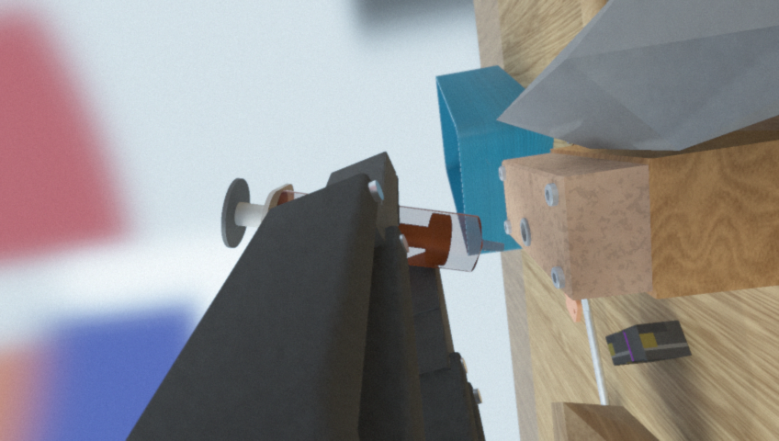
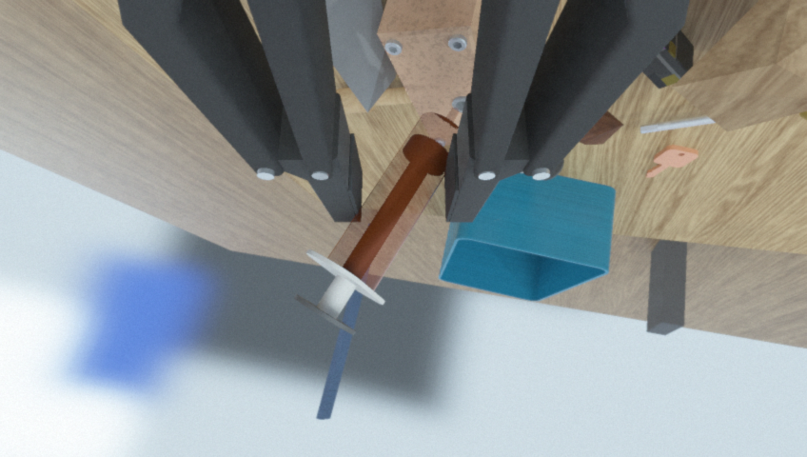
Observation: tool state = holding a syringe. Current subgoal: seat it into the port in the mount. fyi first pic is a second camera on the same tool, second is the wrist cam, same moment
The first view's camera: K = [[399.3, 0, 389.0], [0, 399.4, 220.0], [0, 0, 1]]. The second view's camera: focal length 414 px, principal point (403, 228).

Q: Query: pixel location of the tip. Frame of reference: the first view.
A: (502, 247)

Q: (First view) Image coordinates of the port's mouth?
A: (523, 232)

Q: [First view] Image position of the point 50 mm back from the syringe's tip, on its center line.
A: (368, 230)

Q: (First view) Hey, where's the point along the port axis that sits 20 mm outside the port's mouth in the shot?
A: (472, 239)

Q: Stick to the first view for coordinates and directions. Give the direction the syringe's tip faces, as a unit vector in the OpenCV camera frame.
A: [0.99, 0.13, 0.05]

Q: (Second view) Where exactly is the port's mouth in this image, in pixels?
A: (464, 106)

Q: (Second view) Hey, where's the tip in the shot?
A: (455, 109)

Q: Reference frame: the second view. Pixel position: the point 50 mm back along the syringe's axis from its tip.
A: (393, 207)

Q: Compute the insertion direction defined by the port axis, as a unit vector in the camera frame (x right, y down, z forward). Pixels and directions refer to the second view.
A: [0.23, -0.93, 0.28]

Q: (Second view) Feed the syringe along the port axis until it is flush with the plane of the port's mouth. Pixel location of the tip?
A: (460, 87)

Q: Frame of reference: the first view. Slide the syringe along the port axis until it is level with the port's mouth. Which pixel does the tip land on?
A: (533, 243)

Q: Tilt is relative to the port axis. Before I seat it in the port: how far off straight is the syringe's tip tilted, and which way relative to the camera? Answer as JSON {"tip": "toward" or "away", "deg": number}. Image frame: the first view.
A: {"tip": "away", "deg": 10}

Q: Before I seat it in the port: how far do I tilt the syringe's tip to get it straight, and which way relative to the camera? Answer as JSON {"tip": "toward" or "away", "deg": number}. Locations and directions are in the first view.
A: {"tip": "toward", "deg": 10}

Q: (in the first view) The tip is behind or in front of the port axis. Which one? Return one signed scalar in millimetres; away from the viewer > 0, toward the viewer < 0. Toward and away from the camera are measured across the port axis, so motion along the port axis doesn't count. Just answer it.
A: -12

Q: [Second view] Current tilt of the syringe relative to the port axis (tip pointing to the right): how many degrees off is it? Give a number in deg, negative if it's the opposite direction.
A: 18

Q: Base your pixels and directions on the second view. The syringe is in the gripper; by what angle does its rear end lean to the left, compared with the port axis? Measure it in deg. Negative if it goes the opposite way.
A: 18

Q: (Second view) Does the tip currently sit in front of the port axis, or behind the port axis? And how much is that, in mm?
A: In front, 13 mm

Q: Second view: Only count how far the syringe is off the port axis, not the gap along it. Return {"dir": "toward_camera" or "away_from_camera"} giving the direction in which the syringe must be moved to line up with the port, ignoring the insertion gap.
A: {"dir": "away_from_camera"}
